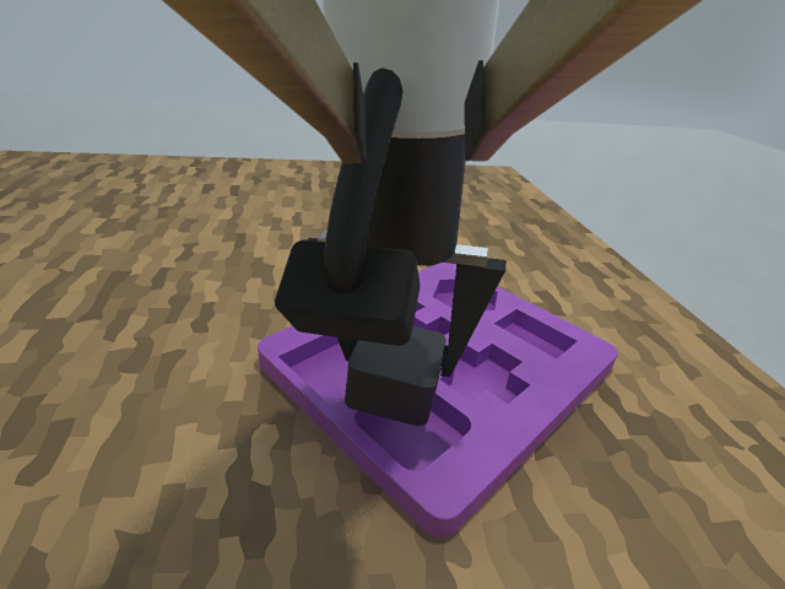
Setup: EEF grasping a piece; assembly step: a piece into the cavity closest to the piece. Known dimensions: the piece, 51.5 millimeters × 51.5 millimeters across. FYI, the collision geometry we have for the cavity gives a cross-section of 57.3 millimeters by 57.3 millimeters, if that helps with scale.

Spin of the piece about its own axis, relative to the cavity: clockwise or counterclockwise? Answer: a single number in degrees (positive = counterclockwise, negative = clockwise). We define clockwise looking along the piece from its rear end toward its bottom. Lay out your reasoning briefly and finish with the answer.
Across its bottom, its midline runs from [353, 377] to [432, 397]
Matched to the cavity, that would run from [366, 364] to [422, 412]
So it's rolled about 34° counterclockwise
So: 34

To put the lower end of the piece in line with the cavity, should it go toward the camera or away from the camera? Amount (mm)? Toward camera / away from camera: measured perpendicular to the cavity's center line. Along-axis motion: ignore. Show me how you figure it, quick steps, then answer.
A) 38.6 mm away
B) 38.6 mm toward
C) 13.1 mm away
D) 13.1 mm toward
Bottom at [393, 387], cavity at [413, 420]
Gap along the axis ≈ 12.9 mm
Pushed straight in, it lands at [391, 402]
Its miss has a component of 15.4 px away from the camera
Scale that way ≈ 1.18 px/mm
Offset = 15.4 / 1.18 = 13.1 mm
So: D

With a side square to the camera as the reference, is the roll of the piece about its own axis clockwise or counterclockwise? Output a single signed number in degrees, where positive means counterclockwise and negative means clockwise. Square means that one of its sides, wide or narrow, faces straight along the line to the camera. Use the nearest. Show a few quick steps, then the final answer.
Across its bottom, its midline runs from [353, 377] to [432, 397]
Square to the camera, that would run from [353, 379] to [433, 395]
So it's rolled about 5° clockwise
So: -5

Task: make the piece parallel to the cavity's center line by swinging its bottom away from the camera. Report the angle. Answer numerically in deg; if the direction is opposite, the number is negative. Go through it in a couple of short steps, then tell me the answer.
If it were straight, the piece would be seen about 46° from end-on
It's seen about 46° from end-on
Its rear end leans 46 - 46 = 0°
So: 0

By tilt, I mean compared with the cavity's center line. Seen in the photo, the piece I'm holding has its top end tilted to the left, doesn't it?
No

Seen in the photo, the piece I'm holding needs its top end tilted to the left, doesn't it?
Yes
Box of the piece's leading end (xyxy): [341, 352, 438, 428]
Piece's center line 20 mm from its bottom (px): [397, 363]
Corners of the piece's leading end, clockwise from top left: [364, 352], [438, 370], [426, 428], [341, 406]
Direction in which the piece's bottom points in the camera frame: [-0.14, 0.82, 0.55]
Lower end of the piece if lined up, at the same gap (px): [415, 405]
